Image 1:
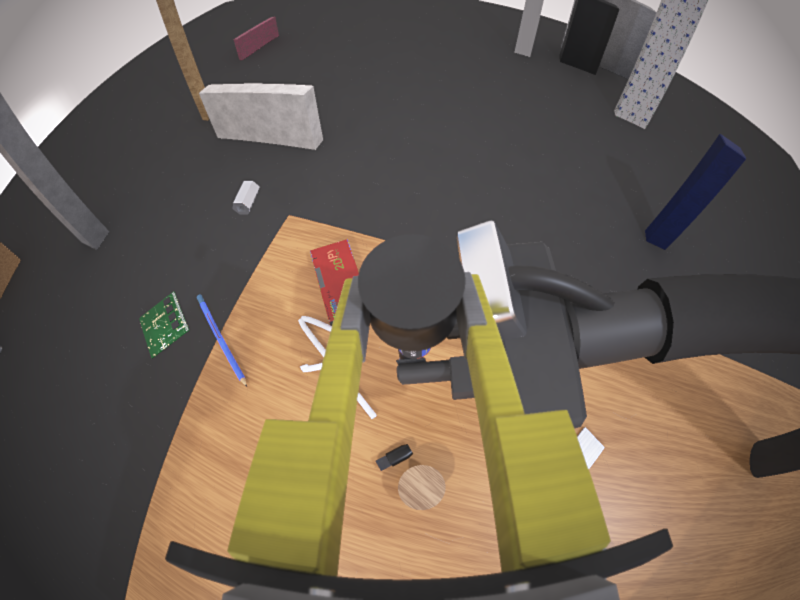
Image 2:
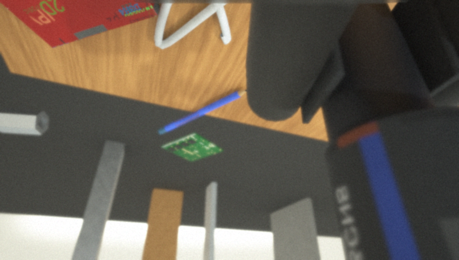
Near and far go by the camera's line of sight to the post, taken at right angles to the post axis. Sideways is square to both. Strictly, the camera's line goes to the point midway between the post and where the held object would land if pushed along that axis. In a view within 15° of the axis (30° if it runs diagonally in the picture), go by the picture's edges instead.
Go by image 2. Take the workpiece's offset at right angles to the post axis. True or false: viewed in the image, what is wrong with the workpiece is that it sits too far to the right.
True
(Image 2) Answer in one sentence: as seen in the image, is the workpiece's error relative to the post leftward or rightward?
Its error is rightward.
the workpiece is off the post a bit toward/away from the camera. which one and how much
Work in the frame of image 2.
toward, 1.9 mm
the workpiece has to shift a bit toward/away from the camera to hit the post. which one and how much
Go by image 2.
away, 1.9 mm
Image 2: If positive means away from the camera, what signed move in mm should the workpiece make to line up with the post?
+1.9 mm
